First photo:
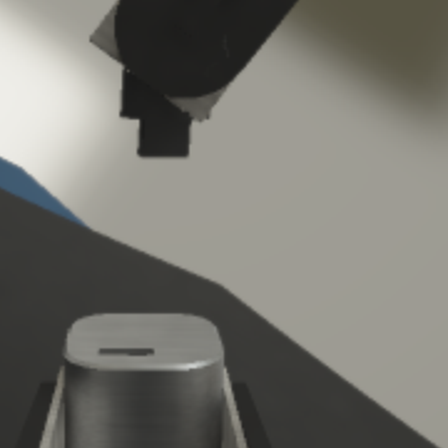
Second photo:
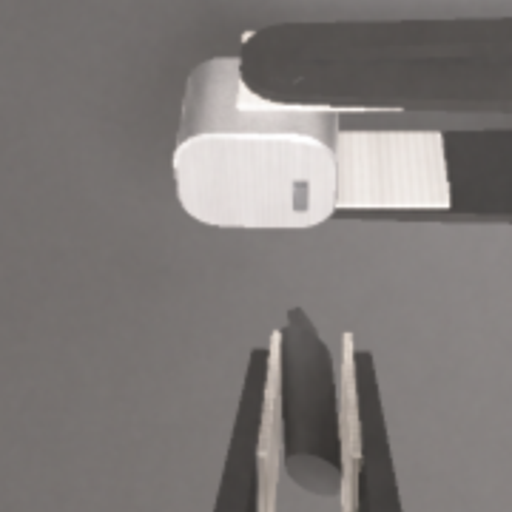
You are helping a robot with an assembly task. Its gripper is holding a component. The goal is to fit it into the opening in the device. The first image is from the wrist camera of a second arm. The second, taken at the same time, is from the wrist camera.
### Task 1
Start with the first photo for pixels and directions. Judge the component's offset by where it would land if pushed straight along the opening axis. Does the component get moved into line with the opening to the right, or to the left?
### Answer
left
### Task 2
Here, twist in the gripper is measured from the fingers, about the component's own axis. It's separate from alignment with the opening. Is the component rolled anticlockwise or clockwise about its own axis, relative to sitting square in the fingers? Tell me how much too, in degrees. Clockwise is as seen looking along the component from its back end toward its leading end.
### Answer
23° anticlockwise
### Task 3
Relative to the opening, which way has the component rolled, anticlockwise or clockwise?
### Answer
Anticlockwise
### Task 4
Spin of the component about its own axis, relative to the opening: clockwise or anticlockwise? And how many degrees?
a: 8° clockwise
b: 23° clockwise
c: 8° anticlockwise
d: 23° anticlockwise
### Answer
d
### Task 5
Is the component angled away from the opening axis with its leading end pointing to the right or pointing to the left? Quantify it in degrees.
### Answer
4° left
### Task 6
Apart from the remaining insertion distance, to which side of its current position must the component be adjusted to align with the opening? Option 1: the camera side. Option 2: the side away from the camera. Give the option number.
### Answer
2
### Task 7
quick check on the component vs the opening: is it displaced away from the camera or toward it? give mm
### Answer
toward the camera, 1.0 mm
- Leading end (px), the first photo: [163, 156]
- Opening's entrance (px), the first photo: [126, 352]
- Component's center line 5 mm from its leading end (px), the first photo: [165, 120]
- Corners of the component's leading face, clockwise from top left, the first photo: [136, 155], [182, 155], [188, 157], [142, 158]
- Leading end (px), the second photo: [303, 320]
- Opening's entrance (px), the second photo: [300, 196]
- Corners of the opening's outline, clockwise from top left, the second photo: [291, 180], [309, 180], [308, 211], [291, 211]
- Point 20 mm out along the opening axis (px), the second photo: [297, 293]
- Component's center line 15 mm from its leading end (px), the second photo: [310, 407]
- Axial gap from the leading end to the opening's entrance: 28.5 mm
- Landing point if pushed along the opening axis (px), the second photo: [307, 176]
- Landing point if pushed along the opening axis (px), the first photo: [162, 354]
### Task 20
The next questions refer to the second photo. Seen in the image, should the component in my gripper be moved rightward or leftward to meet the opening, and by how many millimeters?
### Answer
Leftward, 1.0 mm
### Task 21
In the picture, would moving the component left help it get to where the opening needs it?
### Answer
Yes
